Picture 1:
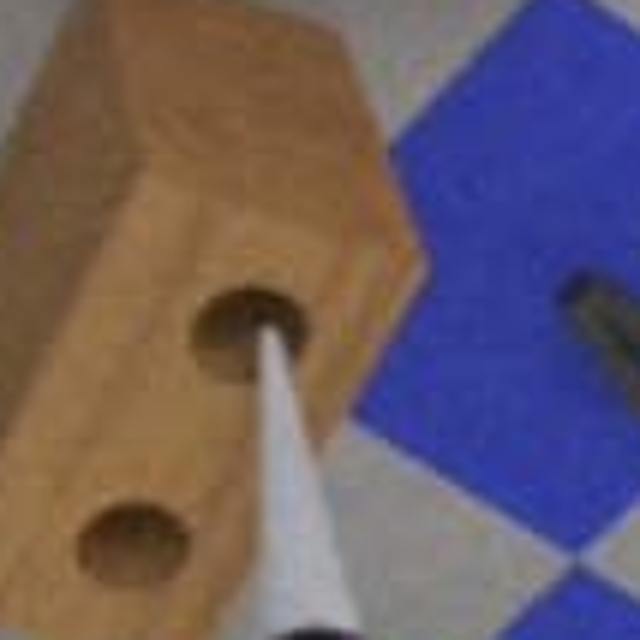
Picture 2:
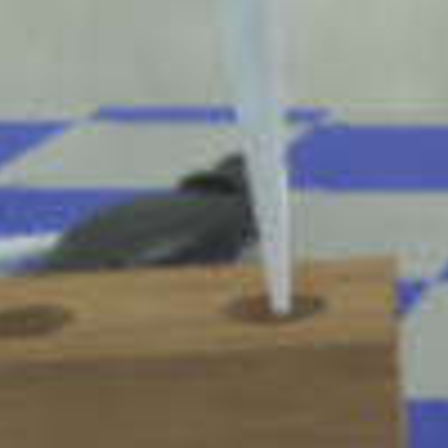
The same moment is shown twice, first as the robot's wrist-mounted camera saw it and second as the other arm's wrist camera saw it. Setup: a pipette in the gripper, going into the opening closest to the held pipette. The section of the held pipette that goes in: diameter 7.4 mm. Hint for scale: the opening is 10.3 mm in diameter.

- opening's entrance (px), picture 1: [249, 336]
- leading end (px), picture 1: [269, 335]
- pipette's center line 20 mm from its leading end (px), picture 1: [289, 487]
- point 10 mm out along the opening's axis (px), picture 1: [266, 407]
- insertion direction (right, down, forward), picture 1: [-0.07, -0.44, 0.89]
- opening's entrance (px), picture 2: [274, 307]
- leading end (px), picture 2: [281, 309]
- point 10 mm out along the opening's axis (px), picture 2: [267, 208]
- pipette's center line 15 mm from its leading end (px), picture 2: [265, 158]
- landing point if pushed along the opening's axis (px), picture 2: [281, 311]
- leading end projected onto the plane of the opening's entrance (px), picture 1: [269, 334]

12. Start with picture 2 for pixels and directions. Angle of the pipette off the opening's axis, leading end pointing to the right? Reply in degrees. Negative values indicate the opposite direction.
1.8

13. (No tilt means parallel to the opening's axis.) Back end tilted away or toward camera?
away

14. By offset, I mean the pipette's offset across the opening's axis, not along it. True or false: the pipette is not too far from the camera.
True

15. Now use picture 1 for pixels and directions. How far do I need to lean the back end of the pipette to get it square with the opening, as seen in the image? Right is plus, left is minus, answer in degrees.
3.8°

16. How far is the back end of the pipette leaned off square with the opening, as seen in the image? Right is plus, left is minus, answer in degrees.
-3.8°
